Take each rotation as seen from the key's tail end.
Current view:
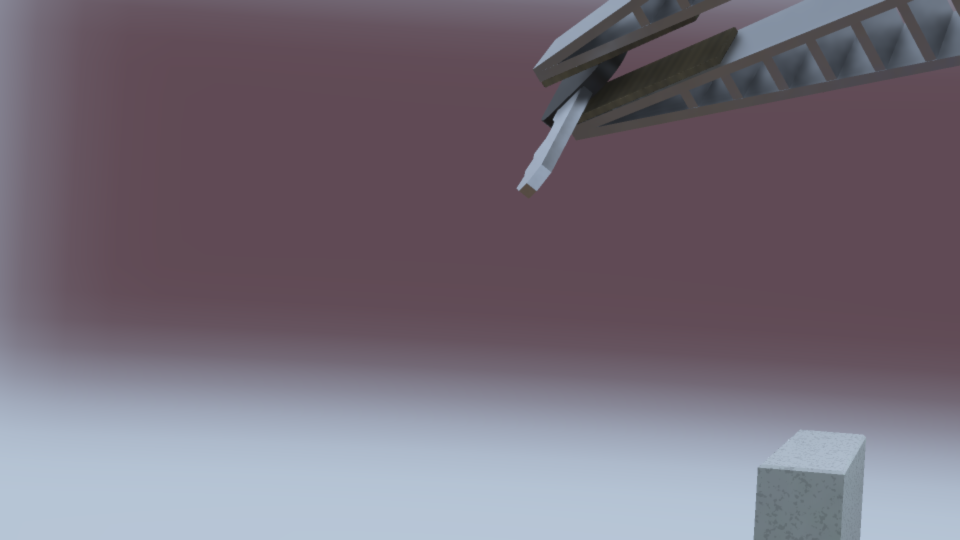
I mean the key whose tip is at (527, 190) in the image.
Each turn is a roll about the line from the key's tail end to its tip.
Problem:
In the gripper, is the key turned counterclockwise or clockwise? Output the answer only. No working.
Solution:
Clockwise
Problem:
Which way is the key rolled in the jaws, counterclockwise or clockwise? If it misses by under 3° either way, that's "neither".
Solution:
Clockwise
